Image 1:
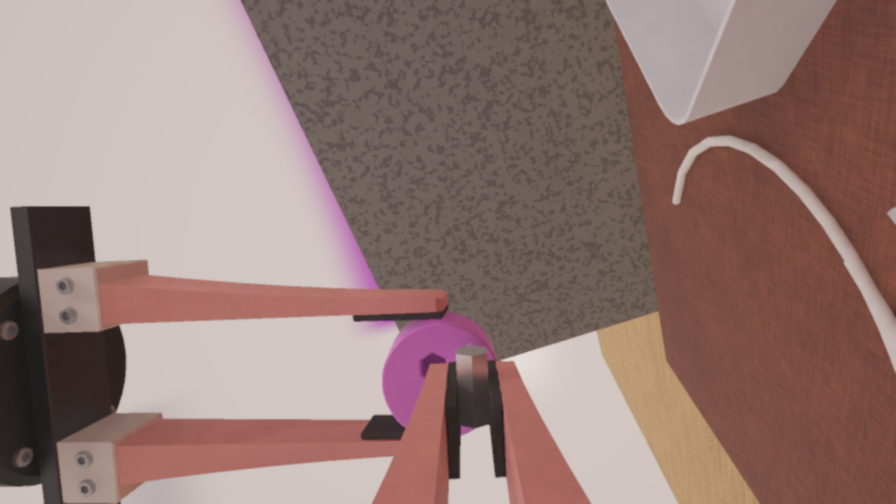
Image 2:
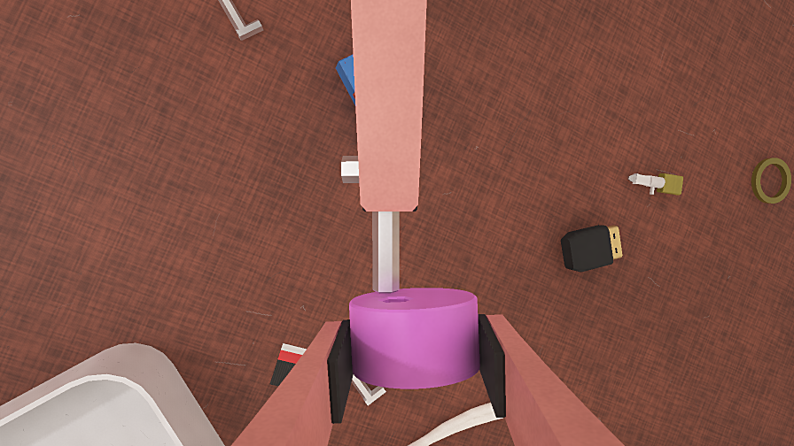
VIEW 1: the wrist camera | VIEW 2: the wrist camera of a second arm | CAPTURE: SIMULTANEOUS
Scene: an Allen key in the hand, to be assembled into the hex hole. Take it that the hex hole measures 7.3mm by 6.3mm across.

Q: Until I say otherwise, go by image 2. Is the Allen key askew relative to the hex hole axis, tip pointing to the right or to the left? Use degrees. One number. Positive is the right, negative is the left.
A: -3
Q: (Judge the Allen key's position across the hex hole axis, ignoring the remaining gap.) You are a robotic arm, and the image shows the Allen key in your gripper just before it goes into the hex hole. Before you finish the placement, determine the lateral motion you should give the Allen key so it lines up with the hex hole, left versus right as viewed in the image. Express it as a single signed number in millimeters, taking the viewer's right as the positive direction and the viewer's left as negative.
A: +2.3 mm
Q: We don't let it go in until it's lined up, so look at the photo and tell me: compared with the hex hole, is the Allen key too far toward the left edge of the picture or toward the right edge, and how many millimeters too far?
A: Toward the left edge, 2.3 mm
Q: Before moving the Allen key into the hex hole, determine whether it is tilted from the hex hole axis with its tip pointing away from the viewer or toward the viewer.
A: Away
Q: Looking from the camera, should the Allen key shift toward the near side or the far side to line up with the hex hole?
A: Near side
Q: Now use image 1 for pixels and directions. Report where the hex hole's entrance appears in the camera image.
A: (433, 367)
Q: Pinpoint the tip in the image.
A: (471, 355)
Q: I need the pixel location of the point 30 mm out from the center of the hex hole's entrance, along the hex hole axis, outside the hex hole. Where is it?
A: (429, 412)
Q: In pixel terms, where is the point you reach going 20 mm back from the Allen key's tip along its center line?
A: (473, 385)
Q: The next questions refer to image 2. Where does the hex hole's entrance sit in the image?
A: (395, 299)
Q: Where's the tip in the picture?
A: (385, 291)
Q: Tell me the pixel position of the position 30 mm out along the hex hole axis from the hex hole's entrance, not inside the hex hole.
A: (389, 167)
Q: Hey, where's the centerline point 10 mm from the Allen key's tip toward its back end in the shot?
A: (385, 251)
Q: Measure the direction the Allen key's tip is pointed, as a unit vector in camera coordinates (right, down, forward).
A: [0.00, 1.00, 0.04]
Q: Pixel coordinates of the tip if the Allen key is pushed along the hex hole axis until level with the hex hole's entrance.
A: (386, 293)
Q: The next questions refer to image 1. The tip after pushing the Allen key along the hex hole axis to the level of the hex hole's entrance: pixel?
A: (471, 354)
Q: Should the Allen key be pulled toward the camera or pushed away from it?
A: pushed
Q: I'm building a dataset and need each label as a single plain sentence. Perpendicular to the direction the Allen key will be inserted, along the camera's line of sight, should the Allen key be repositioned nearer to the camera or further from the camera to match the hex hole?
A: It should be repositioned further from the camera.
